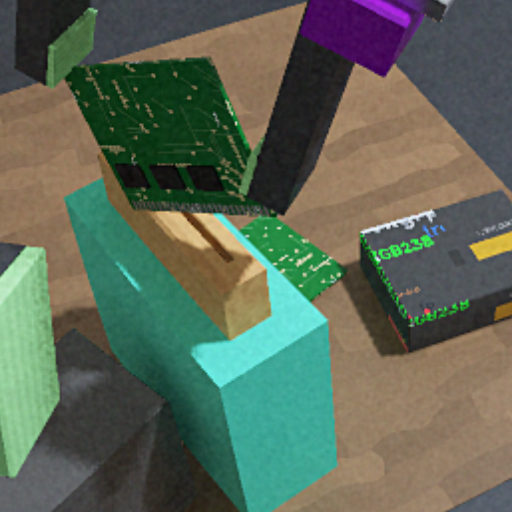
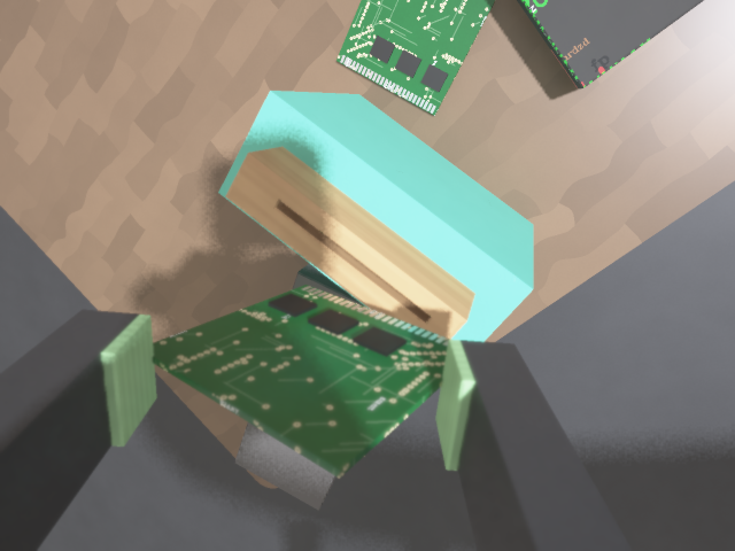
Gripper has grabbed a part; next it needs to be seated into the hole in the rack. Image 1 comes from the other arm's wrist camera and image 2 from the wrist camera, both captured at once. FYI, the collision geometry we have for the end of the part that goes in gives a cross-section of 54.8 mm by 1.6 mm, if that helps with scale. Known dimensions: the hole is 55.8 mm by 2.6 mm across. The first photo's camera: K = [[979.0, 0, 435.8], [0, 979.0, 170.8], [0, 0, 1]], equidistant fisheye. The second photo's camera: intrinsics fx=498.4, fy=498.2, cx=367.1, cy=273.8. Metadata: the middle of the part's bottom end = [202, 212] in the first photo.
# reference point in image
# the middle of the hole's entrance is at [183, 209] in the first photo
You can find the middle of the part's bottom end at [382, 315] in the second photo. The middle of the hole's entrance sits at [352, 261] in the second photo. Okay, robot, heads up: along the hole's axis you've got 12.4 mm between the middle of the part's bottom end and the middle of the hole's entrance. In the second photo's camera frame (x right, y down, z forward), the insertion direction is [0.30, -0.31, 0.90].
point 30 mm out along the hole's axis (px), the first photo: [170, 137]
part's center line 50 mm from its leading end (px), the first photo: [135, 73]
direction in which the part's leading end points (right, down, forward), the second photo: [0.58, -0.24, 0.78]

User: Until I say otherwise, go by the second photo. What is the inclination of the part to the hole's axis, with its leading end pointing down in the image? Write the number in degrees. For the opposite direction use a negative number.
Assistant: 2

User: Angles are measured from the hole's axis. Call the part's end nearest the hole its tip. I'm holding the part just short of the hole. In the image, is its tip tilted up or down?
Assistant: Down

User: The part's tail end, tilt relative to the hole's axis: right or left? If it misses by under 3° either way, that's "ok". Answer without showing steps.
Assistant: left

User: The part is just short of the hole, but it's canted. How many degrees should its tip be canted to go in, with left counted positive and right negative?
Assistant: +18°
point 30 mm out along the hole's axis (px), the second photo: [310, 298]
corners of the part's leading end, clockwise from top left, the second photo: [308, 285], [474, 347], [473, 353], [308, 290]
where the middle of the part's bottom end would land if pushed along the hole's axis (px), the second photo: [394, 299]

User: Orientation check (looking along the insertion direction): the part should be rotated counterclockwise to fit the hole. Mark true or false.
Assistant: False

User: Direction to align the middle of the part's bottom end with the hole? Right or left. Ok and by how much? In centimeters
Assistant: left, 1.3 cm

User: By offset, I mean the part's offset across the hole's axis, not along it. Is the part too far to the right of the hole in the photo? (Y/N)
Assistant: Y
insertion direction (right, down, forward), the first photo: [-0.05, 0.73, 0.68]
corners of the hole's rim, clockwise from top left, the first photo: [137, 165], [144, 162], [234, 258], [227, 262]

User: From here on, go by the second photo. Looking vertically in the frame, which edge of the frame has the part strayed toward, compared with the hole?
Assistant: The bottom edge

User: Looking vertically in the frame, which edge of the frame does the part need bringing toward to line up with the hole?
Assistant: The top edge
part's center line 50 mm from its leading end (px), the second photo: [237, 396]
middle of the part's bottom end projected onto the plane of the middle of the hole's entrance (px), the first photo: [207, 240]

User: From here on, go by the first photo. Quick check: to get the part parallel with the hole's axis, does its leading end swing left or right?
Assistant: left

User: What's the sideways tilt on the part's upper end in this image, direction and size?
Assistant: Left, 14°
